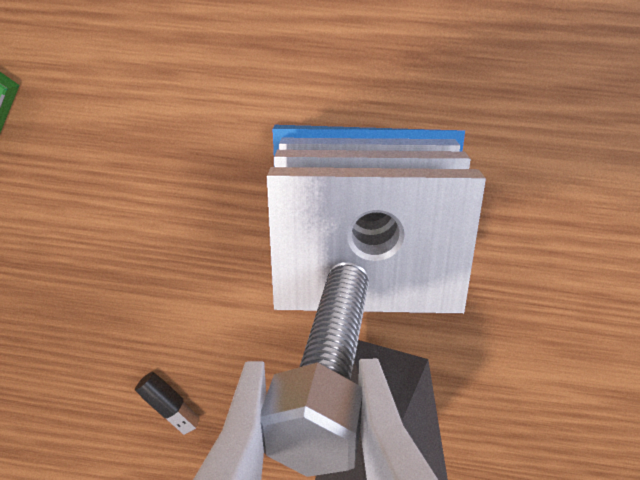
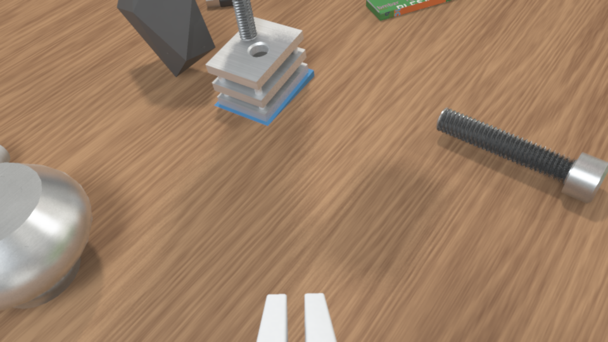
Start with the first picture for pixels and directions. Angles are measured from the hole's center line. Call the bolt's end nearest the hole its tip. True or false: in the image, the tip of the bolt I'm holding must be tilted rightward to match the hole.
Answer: False
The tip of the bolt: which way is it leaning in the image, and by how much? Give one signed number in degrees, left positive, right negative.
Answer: -10.3°
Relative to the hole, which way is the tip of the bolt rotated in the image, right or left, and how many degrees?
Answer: Right, 10.3 degrees
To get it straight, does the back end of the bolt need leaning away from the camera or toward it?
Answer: Toward the camera
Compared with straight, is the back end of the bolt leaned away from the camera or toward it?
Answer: Away from the camera
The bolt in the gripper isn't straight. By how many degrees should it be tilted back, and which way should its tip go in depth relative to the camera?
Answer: 5.1°, tip away from the camera
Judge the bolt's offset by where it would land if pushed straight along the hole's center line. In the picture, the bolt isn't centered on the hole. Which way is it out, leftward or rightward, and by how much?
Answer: Leftward, 8.5 mm
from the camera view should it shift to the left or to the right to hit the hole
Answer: to the right
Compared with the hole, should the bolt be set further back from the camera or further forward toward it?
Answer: Further forward
